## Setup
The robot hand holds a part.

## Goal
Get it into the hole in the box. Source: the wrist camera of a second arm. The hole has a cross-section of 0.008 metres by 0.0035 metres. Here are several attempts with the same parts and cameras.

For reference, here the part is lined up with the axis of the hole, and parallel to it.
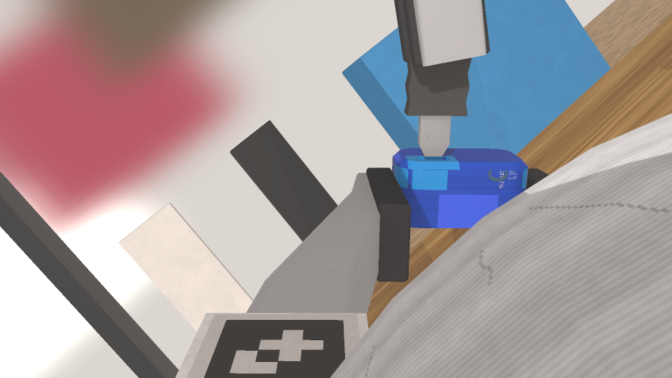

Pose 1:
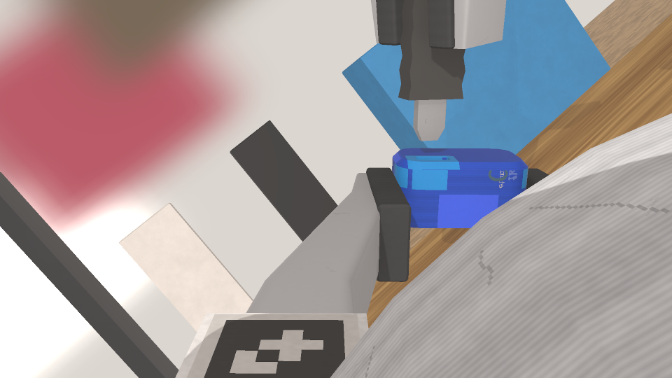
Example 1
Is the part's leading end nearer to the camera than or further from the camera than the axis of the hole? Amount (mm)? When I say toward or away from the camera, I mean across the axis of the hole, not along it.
further, 1.1 mm
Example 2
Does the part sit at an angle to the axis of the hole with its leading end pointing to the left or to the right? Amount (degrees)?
0 degrees
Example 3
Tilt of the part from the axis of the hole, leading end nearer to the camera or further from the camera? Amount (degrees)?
0 degrees
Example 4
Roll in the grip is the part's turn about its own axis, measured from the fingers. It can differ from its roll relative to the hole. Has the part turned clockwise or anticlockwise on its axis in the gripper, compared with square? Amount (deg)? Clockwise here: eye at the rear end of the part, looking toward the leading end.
clockwise, 21 degrees
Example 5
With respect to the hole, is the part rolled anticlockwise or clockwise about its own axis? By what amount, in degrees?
anticlockwise, 16 degrees
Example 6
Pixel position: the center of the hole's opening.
[432, 158]
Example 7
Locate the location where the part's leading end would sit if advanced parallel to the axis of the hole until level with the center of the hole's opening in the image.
[427, 156]

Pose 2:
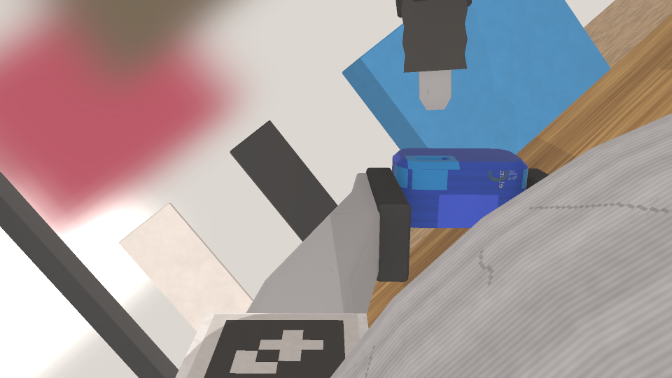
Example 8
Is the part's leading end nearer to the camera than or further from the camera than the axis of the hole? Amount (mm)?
nearer, 0.2 mm
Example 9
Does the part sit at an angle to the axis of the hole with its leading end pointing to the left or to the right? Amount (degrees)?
right, 4 degrees
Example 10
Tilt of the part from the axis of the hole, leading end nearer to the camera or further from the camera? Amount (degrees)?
further, 13 degrees
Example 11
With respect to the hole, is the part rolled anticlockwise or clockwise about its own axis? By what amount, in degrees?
clockwise, 8 degrees
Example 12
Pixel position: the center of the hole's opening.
[432, 158]
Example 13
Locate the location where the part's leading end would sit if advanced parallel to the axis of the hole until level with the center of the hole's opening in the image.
[432, 158]

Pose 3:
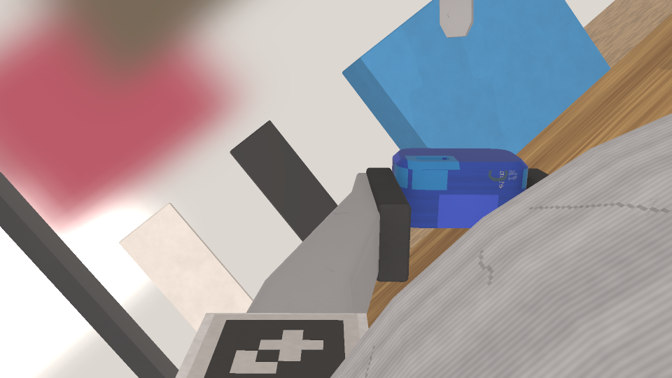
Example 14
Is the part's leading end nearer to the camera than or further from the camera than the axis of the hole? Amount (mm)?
further, 1.5 mm
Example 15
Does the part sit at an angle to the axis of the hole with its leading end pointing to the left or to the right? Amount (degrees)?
right, 4 degrees
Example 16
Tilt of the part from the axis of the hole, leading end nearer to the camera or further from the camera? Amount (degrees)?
nearer, 5 degrees
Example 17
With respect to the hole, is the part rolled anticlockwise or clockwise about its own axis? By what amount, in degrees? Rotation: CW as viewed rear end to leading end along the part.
clockwise, 24 degrees
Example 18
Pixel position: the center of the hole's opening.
[432, 158]
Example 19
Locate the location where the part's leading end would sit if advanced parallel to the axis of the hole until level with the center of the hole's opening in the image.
[449, 157]

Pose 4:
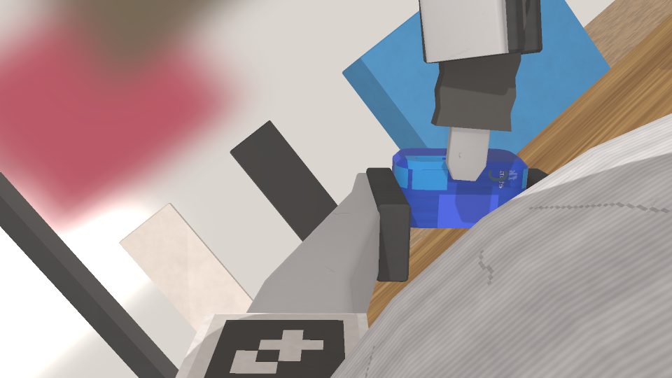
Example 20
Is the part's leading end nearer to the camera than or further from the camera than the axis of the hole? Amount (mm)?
nearer, 27.8 mm
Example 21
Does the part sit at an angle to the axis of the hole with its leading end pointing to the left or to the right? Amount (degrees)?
left, 3 degrees
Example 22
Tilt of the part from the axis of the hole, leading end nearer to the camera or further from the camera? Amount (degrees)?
nearer, 5 degrees
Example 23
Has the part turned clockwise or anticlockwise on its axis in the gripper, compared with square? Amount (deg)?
anticlockwise, 28 degrees
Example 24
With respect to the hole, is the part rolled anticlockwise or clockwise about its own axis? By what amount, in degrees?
clockwise, 1 degree
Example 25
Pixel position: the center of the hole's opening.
[432, 158]
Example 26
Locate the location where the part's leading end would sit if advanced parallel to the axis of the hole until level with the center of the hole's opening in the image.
[462, 189]

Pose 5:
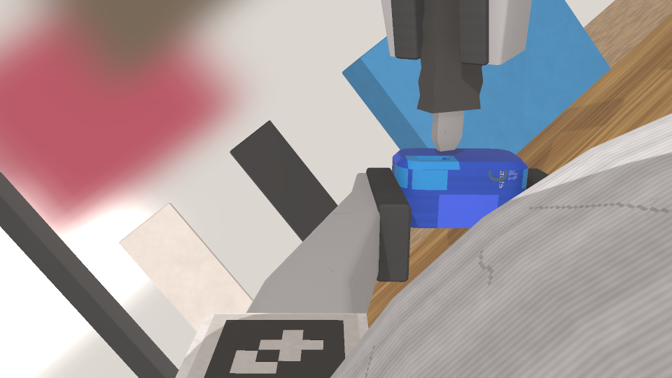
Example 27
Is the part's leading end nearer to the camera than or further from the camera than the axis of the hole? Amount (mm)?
further, 2.5 mm
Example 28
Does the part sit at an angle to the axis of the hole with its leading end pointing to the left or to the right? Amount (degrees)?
0 degrees
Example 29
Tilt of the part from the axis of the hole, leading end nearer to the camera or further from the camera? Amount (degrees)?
further, 3 degrees
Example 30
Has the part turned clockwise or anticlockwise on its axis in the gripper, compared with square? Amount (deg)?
clockwise, 24 degrees
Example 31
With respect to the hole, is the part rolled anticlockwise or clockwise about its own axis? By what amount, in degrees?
anticlockwise, 25 degrees
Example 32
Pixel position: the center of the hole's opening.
[432, 158]
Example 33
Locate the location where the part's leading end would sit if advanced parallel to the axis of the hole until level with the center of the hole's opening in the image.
[445, 156]

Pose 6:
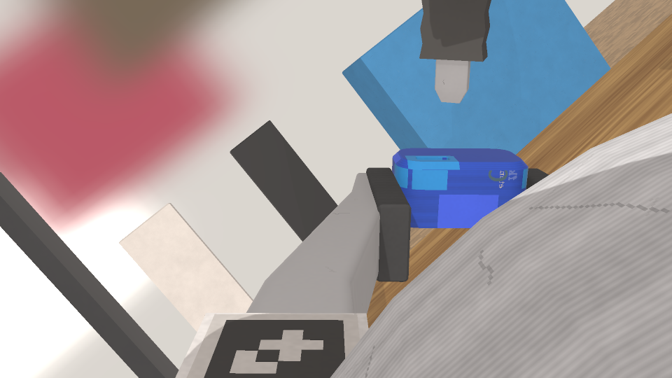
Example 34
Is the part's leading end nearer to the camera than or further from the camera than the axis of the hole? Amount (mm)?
nearer, 2.9 mm
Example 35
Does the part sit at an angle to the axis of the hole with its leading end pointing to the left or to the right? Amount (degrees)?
0 degrees
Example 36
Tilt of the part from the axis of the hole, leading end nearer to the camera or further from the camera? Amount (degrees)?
further, 8 degrees
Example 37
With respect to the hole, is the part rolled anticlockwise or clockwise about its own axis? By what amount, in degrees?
clockwise, 23 degrees
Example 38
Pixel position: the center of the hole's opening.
[432, 158]
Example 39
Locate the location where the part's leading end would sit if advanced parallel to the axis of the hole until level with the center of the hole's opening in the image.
[447, 161]

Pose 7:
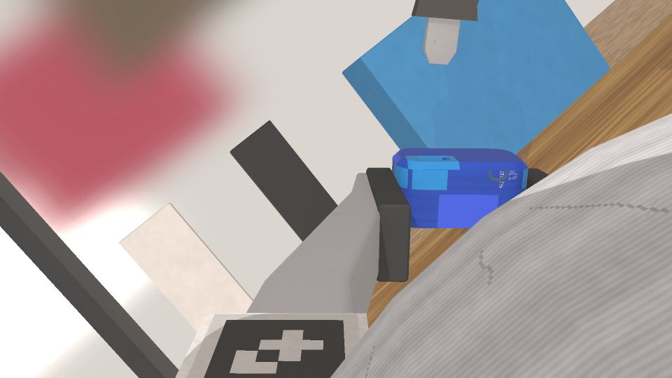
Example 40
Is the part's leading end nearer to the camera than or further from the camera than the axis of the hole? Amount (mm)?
0.0 mm
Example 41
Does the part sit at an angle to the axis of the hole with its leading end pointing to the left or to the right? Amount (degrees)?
left, 4 degrees
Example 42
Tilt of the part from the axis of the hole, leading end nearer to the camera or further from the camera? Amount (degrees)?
further, 2 degrees
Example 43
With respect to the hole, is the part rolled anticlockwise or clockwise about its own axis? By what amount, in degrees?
0 degrees
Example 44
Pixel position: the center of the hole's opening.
[432, 158]
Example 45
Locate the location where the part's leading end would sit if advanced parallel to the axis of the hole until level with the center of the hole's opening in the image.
[432, 158]
